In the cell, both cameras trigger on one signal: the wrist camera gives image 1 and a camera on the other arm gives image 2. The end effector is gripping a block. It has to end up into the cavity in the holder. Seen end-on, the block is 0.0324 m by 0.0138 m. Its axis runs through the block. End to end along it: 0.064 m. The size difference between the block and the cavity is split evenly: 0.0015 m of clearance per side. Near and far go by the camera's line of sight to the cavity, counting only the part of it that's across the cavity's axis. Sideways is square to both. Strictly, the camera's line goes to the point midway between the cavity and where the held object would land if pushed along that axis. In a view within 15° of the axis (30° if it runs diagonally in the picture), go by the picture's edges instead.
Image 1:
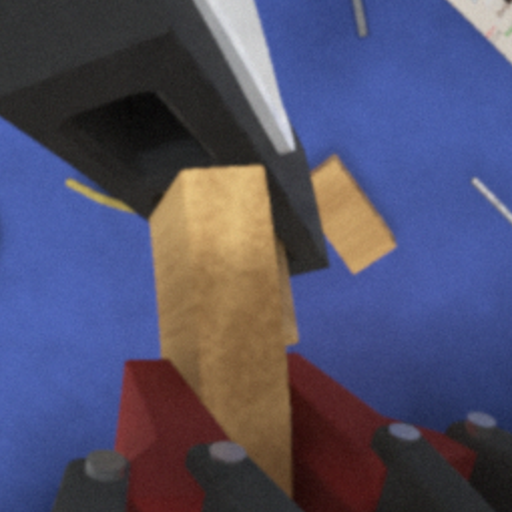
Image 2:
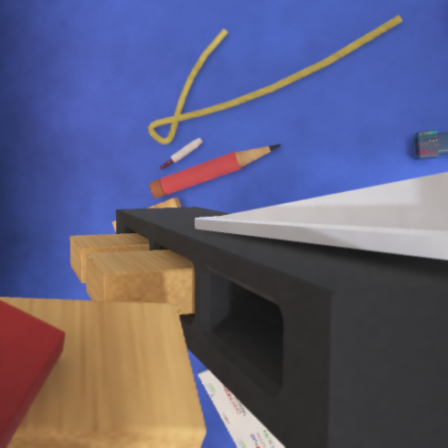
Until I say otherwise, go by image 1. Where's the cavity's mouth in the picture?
(145, 146)

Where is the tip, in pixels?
(200, 195)

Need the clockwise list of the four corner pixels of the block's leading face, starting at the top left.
(180, 169), (265, 164), (215, 215), (148, 220)

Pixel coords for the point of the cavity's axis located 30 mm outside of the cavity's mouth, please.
(167, 300)

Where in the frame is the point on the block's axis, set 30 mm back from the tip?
(218, 371)

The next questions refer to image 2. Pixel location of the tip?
(183, 377)

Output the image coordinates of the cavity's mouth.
(234, 322)

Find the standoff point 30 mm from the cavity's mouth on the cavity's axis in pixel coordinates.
(109, 332)

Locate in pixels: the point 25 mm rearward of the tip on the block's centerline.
(71, 374)

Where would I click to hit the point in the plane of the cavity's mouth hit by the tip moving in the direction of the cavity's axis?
(242, 371)

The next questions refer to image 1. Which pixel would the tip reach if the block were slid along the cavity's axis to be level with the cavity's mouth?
(187, 123)

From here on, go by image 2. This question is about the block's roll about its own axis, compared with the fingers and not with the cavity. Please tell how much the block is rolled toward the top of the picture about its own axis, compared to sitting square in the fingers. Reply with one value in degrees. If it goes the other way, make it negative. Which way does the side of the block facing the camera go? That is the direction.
8

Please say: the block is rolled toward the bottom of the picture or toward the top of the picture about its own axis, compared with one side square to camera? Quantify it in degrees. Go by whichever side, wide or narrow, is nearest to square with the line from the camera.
Up, 35 degrees

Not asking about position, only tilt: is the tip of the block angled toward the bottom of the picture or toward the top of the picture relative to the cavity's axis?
Down

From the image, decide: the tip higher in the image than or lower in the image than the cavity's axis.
Lower

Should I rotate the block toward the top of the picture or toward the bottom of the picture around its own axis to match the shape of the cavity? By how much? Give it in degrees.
Up, 30 degrees

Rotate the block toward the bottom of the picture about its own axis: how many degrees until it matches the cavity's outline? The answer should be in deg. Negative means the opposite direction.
-30

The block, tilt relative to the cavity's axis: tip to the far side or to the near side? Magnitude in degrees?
Near side, 4 degrees

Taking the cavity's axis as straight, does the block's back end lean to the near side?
No
